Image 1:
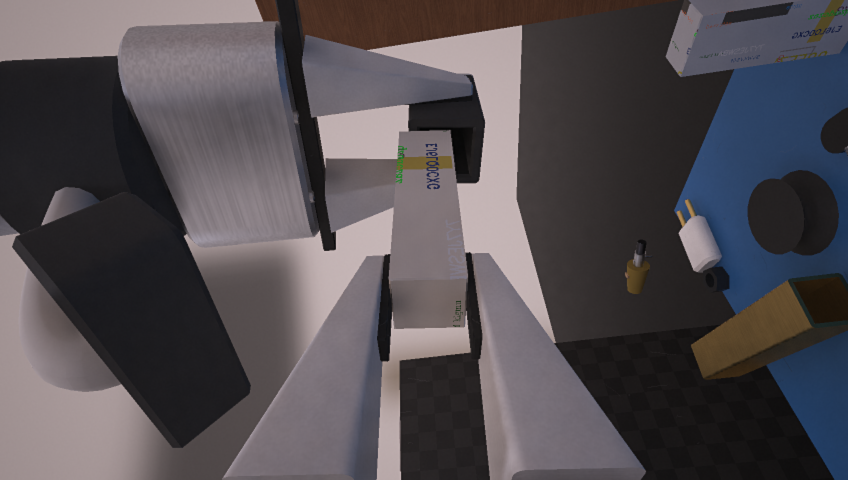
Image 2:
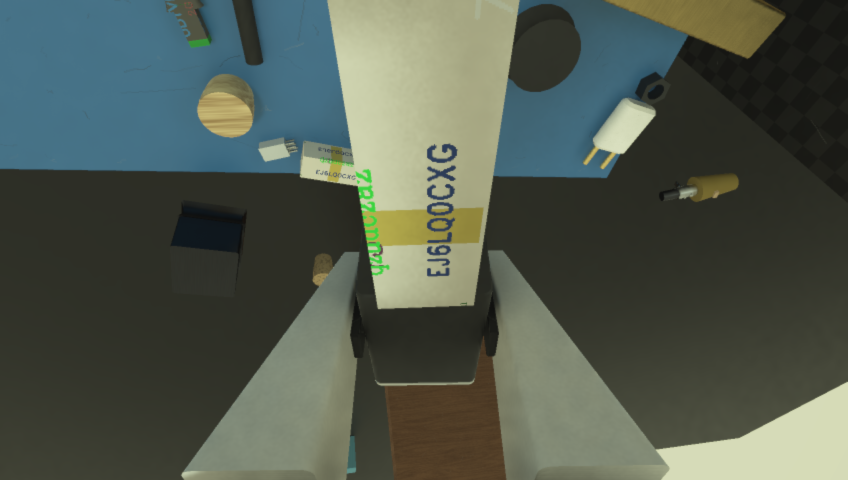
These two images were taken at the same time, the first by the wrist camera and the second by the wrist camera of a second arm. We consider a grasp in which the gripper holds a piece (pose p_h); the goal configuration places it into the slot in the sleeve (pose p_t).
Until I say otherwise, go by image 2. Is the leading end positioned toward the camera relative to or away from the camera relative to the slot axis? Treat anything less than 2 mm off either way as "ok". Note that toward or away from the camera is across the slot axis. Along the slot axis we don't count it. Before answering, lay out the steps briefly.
Image 2: leading end at (424, 270), slot at (423, 242)
Image 1: leading end at (425, 153), slot at (445, 152)
Let g be the gap along the axis, d the offset away from image 2's camera, and s the offset to the right in image 2
s ≈ 0.1 mm
In image 2 it looks -5.9 mm out along the axis: 0.65 g + 0.76 d = -5.9
In image 1 it looks -7.9 mm across the axis (right is positive): 0.99 d - 0.12 s = -7.9
Solving: g = 0.2 mm, d = -8.0 mm
Final answer: Toward
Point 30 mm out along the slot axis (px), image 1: (449, 196)
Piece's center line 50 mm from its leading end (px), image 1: (427, 233)
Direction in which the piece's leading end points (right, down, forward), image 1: [-0.01, -0.66, 0.75]
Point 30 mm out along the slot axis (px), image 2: (422, 130)
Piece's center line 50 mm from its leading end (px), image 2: (421, 34)
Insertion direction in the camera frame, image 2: [0.00, 0.64, 0.77]
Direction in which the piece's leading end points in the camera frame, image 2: [0.00, 0.64, 0.77]
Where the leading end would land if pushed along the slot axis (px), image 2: (424, 270)
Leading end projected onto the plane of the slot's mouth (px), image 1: (425, 153)
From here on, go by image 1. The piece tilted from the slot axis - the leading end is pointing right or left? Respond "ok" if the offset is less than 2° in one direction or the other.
ok
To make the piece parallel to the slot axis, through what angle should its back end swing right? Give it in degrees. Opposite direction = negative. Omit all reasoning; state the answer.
0
